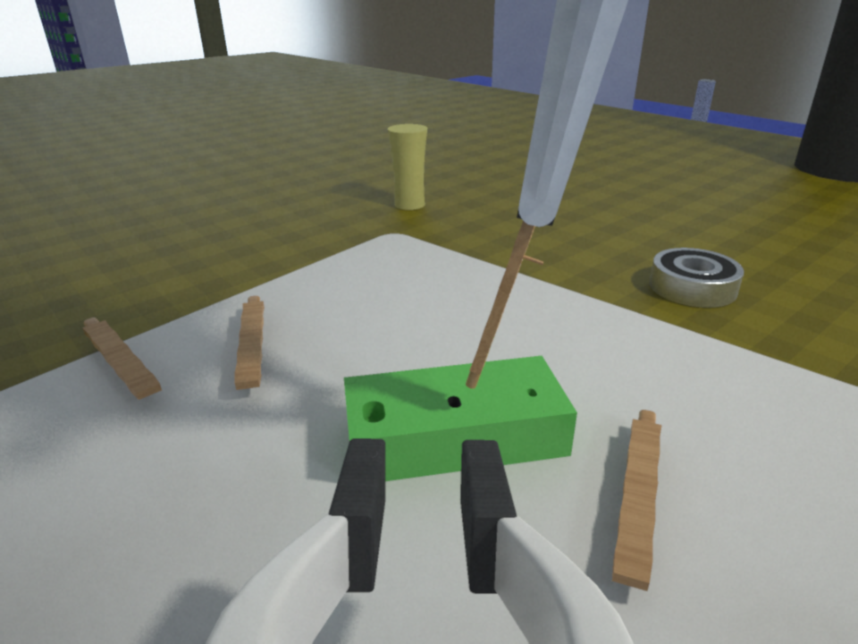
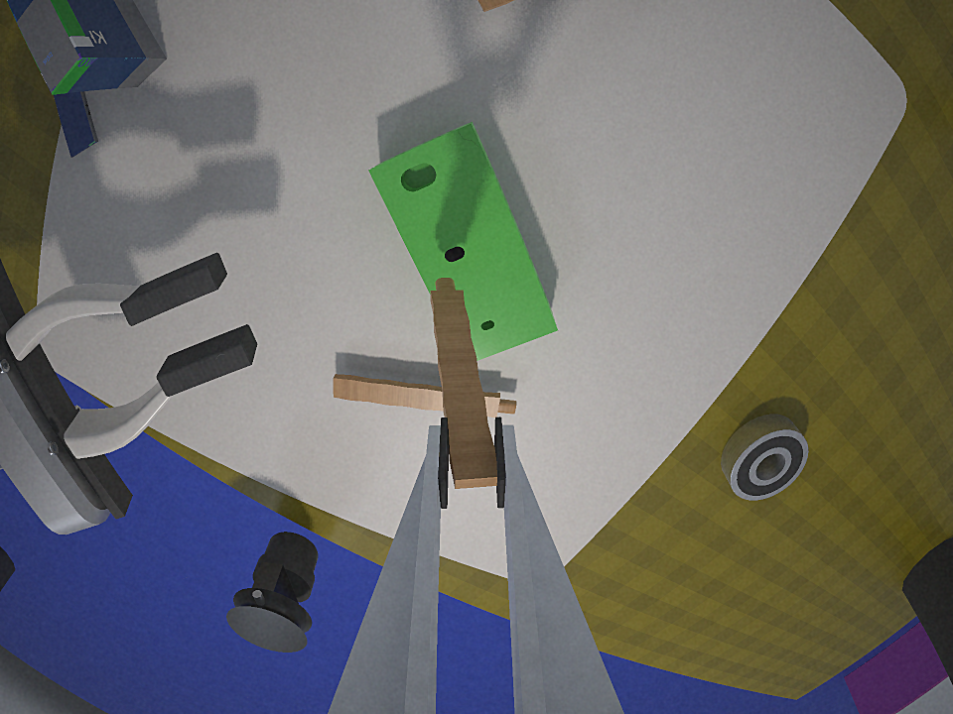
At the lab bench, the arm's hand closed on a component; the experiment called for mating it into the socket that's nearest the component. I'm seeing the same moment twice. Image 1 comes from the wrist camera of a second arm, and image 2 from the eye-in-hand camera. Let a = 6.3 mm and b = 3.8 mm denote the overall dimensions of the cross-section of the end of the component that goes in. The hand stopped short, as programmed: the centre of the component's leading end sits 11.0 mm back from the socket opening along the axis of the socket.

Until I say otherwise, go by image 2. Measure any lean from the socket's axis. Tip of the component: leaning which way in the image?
Left

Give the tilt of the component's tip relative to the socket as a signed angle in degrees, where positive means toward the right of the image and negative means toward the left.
-11°

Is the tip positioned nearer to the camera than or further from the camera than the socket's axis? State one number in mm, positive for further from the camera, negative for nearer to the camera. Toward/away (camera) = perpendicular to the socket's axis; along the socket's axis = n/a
6.9

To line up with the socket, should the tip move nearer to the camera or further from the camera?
Nearer

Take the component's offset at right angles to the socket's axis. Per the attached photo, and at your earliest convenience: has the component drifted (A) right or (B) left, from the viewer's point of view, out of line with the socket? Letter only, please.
B

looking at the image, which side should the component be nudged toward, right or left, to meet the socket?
right

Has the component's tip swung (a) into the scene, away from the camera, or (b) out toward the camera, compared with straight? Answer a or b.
b

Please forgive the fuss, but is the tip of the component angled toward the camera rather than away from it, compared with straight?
Yes

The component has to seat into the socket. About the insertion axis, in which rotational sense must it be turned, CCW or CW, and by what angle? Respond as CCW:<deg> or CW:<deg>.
CCW:26
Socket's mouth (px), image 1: (454, 401)
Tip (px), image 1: (471, 384)
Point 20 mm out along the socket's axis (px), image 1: (454, 356)
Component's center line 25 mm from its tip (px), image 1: (493, 322)
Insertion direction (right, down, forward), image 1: [0.01, 0.86, 0.50]
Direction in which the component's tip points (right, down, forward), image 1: [-0.27, 0.87, 0.41]
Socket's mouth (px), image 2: (454, 254)
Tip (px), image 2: (444, 282)
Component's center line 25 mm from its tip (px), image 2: (452, 329)
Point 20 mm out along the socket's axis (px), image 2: (451, 272)
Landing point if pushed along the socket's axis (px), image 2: (446, 271)
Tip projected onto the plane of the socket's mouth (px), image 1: (470, 409)

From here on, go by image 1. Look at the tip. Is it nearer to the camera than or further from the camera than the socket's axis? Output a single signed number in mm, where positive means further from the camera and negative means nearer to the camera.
-3.9

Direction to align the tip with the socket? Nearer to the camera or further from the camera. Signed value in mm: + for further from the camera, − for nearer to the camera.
3.9
